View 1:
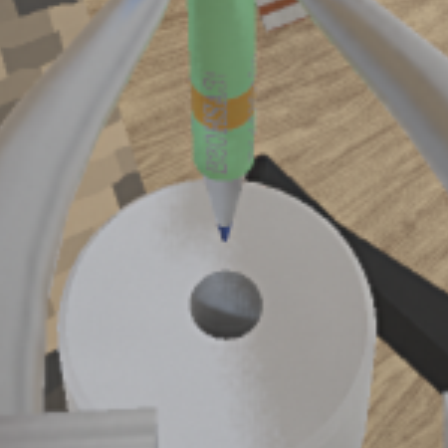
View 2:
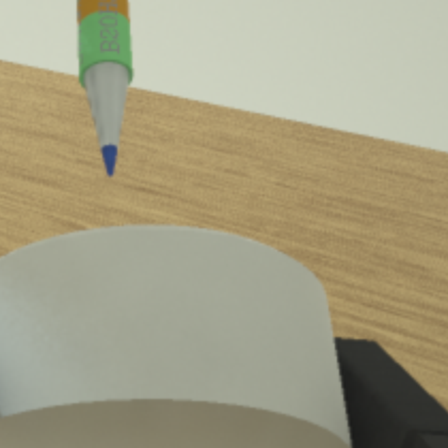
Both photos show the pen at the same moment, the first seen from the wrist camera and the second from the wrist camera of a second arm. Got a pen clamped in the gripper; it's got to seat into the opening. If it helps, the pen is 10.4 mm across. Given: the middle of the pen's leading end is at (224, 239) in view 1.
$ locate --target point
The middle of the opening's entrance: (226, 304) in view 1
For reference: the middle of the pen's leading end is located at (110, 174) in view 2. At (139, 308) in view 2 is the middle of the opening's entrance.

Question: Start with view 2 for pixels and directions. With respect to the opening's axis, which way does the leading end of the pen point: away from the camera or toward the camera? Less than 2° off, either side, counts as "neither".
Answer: neither
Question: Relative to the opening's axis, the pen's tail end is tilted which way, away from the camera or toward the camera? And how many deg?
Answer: 0°
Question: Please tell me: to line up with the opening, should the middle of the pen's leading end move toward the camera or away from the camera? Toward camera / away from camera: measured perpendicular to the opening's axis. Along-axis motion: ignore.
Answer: Away
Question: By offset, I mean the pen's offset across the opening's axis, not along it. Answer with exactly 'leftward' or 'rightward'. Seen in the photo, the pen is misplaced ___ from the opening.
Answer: leftward
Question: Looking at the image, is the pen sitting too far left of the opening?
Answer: Yes
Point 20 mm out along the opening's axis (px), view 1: (225, 241)
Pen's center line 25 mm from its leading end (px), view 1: (223, 147)
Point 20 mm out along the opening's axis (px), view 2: (133, 209)
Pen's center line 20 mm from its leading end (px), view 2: (106, 89)
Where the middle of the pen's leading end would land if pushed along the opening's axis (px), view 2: (116, 304)
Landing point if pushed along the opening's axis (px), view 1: (225, 324)
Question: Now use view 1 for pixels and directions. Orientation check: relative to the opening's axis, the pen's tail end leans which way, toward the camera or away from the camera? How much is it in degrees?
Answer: 0°
